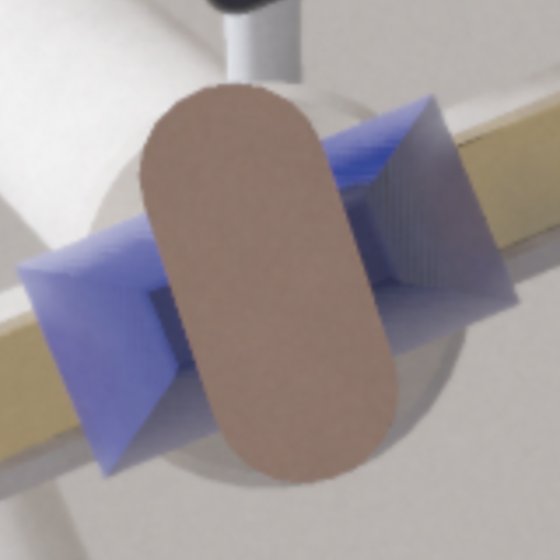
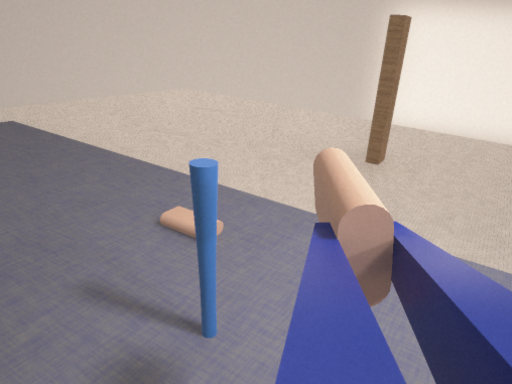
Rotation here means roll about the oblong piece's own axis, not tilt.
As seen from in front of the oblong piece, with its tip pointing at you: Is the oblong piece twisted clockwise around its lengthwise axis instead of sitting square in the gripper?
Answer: yes
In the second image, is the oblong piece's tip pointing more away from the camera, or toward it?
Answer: away
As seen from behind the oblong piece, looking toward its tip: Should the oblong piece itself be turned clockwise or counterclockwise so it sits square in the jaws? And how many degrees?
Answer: clockwise, 4°
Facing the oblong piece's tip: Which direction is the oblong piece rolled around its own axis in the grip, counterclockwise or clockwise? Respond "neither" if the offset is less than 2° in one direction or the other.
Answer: clockwise
